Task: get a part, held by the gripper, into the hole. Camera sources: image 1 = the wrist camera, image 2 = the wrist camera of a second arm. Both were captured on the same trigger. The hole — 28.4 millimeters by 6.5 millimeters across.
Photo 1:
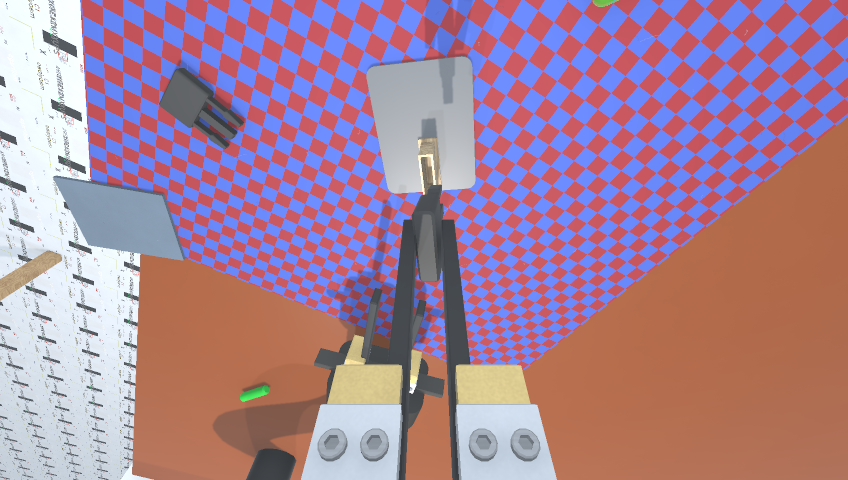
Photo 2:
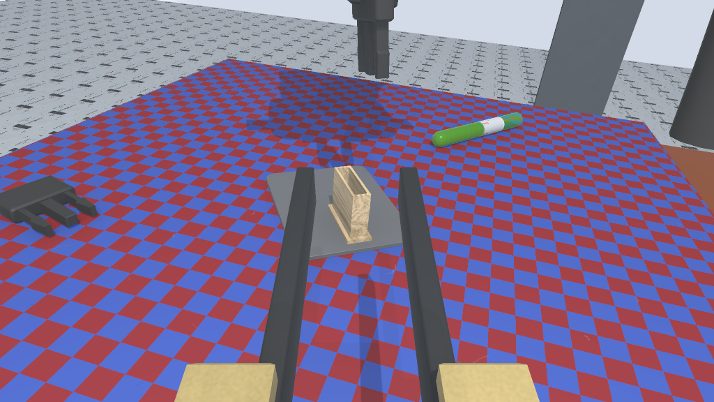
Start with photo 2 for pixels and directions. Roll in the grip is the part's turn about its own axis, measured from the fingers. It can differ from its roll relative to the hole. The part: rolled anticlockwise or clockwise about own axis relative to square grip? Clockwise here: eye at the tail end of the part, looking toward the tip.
Anticlockwise
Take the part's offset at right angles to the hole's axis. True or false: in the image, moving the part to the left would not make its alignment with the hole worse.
True
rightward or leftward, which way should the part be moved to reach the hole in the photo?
leftward
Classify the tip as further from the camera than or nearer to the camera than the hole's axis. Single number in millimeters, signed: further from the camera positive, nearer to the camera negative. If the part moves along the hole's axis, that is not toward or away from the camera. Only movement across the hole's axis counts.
8.5
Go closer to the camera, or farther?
Closer.
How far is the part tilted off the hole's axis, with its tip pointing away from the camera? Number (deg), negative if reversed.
-6
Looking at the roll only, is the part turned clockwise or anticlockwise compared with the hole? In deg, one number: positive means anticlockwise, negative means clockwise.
0
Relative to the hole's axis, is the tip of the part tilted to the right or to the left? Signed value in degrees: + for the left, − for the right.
-6
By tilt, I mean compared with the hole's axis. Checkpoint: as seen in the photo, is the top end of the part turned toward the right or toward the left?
left
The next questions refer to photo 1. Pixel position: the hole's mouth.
[427, 177]
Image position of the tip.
[437, 208]
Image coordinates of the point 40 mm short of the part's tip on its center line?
[427, 244]
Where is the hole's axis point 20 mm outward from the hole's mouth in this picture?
[426, 191]
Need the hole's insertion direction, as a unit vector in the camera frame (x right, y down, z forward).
[0.05, -0.58, 0.81]
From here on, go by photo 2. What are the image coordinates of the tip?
[373, 74]
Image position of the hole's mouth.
[351, 180]
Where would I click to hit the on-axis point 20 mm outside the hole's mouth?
[354, 143]
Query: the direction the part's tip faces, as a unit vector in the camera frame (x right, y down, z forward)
[0.03, 0.91, 0.42]
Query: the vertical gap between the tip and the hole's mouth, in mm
51.7 mm
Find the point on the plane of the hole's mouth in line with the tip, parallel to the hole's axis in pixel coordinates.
[364, 173]
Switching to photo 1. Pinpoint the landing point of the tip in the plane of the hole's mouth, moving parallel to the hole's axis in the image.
[440, 168]
